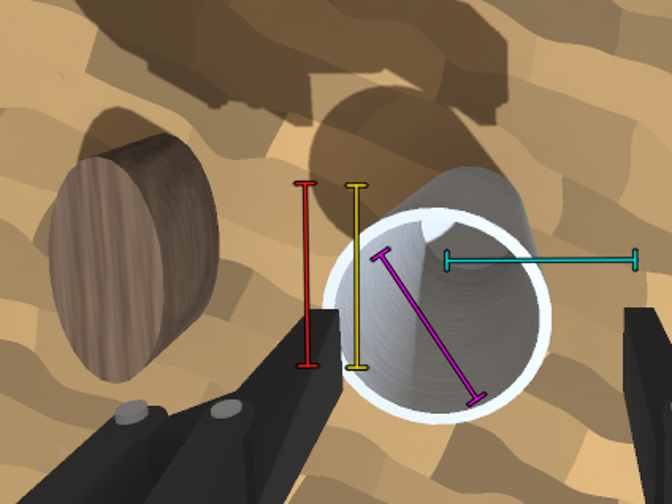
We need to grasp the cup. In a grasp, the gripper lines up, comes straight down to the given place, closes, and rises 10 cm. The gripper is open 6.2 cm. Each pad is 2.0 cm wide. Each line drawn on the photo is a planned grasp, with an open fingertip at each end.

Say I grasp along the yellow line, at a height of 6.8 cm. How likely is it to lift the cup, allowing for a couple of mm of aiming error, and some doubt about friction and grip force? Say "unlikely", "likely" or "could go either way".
unlikely
